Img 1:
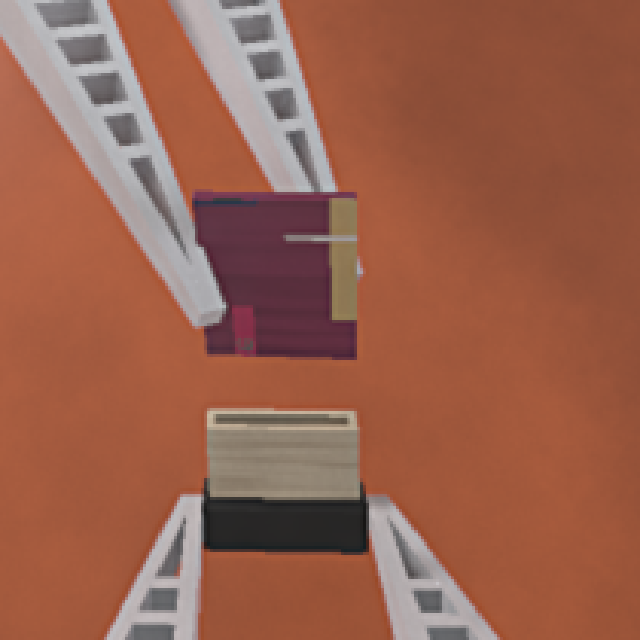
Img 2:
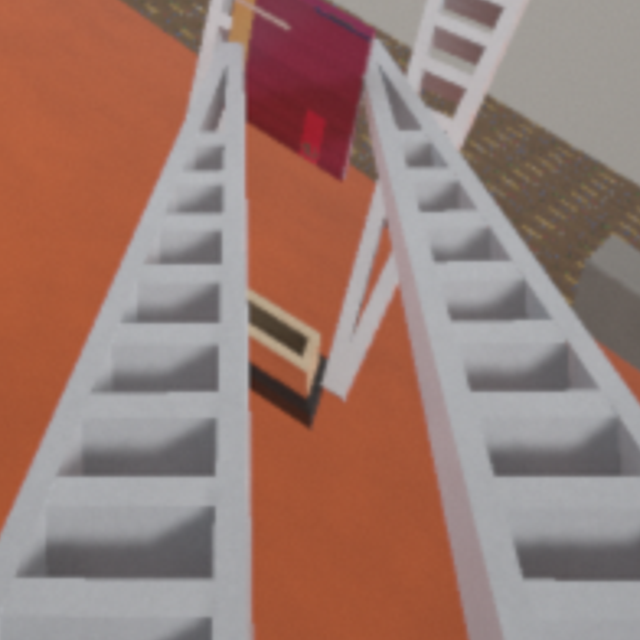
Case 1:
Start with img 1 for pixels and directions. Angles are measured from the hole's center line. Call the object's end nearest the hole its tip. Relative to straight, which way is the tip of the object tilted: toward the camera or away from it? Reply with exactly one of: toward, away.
away

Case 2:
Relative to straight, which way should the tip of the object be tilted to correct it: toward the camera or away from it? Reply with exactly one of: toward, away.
toward

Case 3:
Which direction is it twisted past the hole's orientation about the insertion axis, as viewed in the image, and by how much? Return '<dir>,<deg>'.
clockwise,3.4

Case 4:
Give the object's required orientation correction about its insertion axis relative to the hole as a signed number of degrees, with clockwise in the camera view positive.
-3.4°

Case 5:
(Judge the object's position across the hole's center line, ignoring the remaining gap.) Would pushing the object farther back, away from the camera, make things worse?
No

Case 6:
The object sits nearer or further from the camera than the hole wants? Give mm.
Nearer, 18.1 mm.

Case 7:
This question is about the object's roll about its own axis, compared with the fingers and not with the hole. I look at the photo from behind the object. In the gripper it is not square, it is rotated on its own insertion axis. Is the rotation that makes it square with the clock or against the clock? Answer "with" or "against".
against
